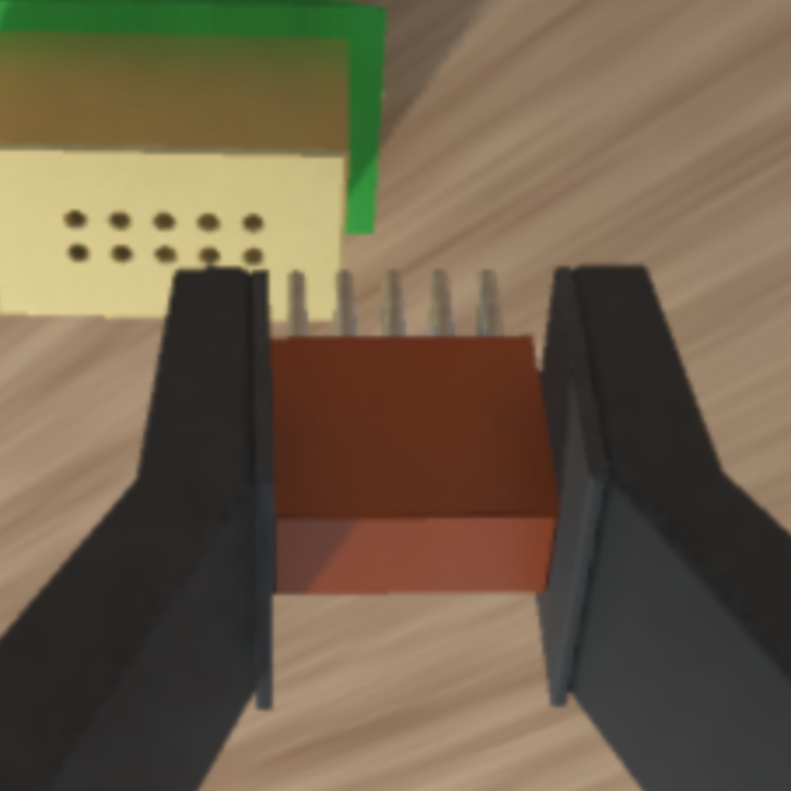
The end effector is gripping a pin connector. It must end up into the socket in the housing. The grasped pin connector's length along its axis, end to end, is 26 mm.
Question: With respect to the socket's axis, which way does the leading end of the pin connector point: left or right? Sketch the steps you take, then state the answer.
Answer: Leading end at [390, 294]
20 mm back along its center line: [407, 491]
If it were straight, that would be at [394, 497]
The difference has a component of 12.8 px right
At about 14.82 px/mm, that's 12.8 / 14.82 = 0.9 mm
Its back end leans asin(0.9 / 20) = 3° that way, so its leading end points left
Final answer: Left
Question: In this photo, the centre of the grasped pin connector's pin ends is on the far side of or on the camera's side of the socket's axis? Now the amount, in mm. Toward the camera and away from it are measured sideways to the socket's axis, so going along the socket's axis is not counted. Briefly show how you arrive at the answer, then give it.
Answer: Leading end at [390, 294], socket at [165, 238]
Gap along the axis ≈ 11.2 mm
Pushed straight in, it lands at [388, 195]
Its miss has a component of 50.9 px towards the camera
Scale that way ≈ 9.74 px/mm
Offset = 50.9 / 9.74 = 5.2 mm
Final answer: Camera's side, 5.2 mm
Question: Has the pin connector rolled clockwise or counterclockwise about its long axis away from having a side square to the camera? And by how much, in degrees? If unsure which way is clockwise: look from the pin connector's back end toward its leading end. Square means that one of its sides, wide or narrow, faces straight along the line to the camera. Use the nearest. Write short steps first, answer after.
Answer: Across its leading end, its midline runs from [286, 295] to [493, 293]
Square to the camera, that would run from [287, 304] to [493, 285]
So it's rolled about 6° clockwise
Final answer: Clockwise, 6 degrees
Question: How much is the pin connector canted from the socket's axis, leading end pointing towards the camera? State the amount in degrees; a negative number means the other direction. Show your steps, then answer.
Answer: If it were straight, the pin connector would be seen about 43° from end-on
It's seen about 42° from end-on
Its back end leans 43 - 42 = 1° towards the camera, so its leading end points away from the camera
Final answer: -1
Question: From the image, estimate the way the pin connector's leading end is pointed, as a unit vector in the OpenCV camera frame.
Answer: [-0.02, -0.73, 0.68]
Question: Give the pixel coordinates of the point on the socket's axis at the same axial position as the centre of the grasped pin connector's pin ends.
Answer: [156, 336]
